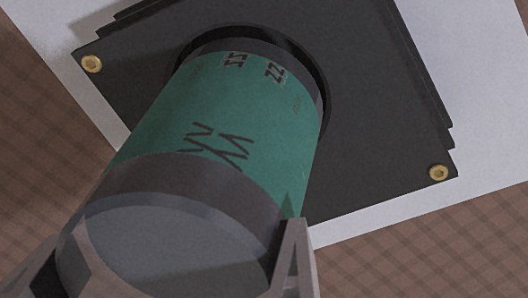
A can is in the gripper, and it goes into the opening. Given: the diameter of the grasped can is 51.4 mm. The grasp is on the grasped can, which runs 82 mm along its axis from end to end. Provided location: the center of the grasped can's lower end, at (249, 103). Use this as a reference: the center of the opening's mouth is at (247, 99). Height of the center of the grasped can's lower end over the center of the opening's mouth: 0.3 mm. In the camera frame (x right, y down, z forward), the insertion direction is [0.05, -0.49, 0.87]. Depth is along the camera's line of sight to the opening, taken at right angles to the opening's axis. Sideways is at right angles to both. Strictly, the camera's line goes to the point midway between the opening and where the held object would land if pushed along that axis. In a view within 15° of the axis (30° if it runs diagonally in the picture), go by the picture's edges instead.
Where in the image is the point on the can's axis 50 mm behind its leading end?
(206, 196)
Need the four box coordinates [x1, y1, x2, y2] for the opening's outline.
[169, 27, 325, 163]
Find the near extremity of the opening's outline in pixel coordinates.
(276, 36)
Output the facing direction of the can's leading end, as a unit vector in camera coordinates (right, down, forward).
[0.04, -0.49, 0.87]
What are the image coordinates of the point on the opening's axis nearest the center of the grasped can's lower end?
(247, 100)
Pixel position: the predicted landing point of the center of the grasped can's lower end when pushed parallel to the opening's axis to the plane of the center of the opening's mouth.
(249, 102)
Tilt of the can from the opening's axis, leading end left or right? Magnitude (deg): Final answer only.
left, 0.2°
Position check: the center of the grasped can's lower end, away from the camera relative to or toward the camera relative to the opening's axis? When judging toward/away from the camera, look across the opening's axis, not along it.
away
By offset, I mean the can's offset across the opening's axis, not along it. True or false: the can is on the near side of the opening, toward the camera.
False
